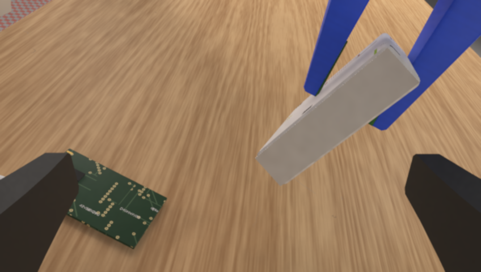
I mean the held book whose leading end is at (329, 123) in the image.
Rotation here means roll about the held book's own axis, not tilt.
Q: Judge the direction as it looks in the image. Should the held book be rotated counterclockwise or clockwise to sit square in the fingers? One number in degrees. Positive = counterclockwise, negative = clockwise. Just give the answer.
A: 18.6

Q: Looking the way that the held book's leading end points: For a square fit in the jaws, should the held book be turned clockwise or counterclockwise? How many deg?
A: 18.6° clockwise
